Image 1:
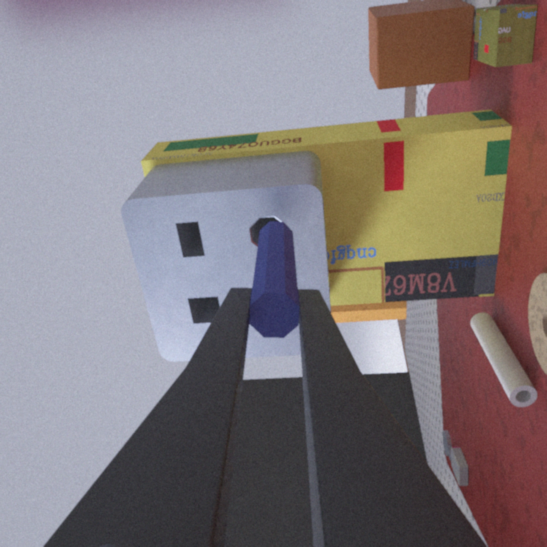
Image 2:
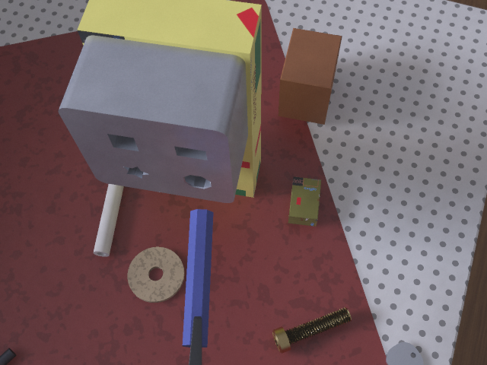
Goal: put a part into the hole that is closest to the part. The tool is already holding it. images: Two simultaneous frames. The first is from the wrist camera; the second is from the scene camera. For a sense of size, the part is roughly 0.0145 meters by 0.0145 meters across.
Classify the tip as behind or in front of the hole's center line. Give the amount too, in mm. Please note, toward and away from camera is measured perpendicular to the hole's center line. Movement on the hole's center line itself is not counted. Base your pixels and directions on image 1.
7.7 mm in front
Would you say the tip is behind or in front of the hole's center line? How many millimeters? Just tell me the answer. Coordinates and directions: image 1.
7.7 mm in front
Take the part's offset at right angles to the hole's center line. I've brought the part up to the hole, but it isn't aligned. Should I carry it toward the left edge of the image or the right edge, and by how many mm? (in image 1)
The left edge, 3.6 mm
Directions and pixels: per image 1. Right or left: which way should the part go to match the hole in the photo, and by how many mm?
Left, 3.6 mm
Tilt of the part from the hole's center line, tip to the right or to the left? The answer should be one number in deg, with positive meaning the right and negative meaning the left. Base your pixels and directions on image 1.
-2
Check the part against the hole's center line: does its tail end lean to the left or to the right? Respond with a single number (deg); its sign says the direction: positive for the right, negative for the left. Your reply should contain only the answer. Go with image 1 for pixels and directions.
2
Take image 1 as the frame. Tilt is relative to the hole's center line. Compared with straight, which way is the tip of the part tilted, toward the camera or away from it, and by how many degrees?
Away from the camera, 10°
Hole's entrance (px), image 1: (268, 233)
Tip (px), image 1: (276, 237)
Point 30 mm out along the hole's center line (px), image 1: (263, 264)
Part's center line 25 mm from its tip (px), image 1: (275, 255)
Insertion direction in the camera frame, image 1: [0.06, -0.50, 0.87]
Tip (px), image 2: (201, 213)
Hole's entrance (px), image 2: (197, 182)
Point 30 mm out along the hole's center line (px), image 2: (186, 224)
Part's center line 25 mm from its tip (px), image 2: (199, 251)
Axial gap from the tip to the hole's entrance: 18.5 mm
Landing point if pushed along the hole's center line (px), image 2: (208, 187)
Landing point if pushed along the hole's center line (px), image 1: (278, 220)
